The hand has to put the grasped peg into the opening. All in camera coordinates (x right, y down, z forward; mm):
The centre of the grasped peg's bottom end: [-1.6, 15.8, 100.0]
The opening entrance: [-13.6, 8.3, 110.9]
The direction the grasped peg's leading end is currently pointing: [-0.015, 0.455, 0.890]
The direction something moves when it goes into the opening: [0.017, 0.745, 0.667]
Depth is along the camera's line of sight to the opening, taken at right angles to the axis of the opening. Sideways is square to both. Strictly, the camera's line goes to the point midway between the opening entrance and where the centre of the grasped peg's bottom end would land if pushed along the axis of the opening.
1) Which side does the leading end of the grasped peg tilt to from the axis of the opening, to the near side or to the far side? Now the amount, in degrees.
Far side, 21°
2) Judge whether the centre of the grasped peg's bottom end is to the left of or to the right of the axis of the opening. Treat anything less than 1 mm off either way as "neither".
Right
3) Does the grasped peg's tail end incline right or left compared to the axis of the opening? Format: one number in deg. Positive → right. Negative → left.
-1
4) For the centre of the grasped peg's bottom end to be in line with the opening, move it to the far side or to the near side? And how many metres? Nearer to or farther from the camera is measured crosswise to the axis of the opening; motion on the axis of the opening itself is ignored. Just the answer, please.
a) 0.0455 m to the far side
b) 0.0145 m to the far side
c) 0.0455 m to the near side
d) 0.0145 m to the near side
b
